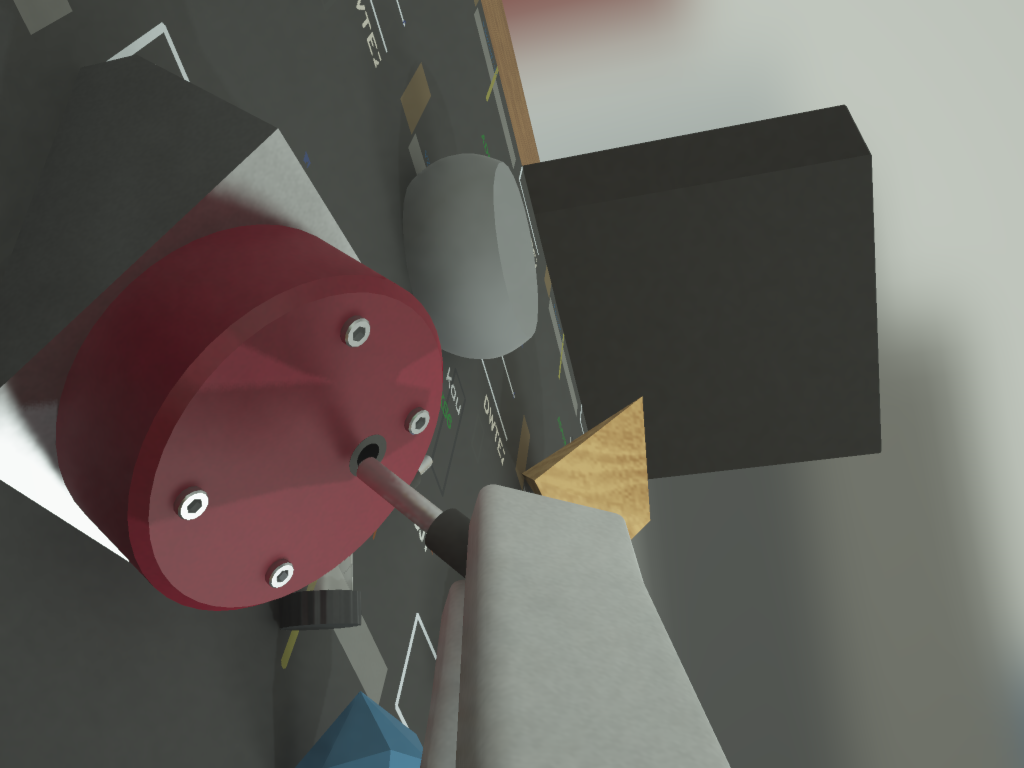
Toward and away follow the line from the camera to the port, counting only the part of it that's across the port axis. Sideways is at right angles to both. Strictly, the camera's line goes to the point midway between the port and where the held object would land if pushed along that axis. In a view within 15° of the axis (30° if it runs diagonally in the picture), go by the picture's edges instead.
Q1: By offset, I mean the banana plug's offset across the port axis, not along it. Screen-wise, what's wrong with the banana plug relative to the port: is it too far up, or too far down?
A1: It's too far down on the screen.
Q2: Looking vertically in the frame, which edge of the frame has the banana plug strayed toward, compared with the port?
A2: The bottom edge
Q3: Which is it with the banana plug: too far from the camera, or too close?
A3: Too close to the camera, 2.4 mm.
